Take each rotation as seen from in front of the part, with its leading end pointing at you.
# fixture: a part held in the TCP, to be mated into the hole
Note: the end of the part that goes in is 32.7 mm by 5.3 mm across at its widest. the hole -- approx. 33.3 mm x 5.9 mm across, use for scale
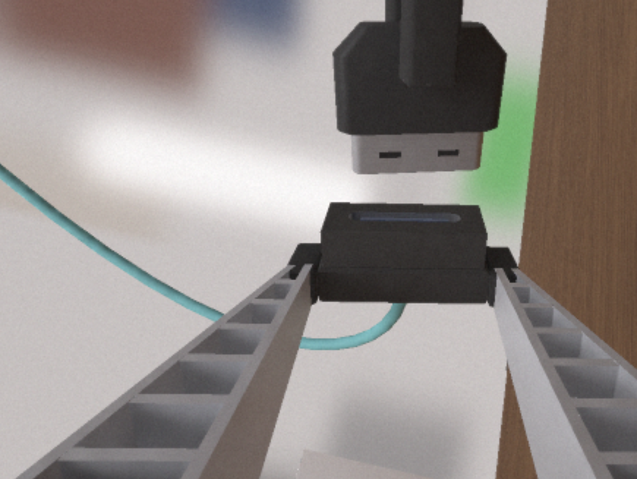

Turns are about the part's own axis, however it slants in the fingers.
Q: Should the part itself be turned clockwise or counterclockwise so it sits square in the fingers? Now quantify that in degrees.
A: 5° clockwise
